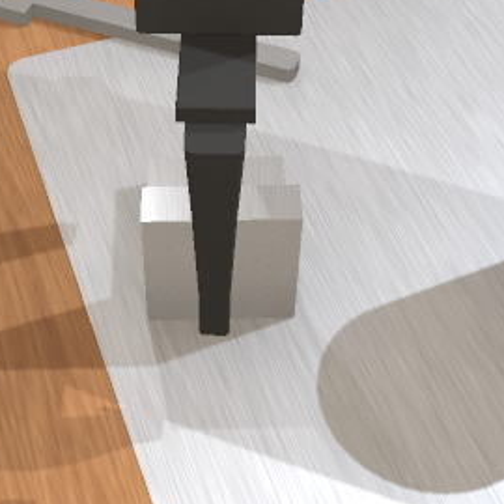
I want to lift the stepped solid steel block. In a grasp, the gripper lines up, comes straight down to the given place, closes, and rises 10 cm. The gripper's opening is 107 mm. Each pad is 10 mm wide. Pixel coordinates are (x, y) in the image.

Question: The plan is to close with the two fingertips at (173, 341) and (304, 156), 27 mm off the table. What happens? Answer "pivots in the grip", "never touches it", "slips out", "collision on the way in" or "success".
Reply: pivots in the grip
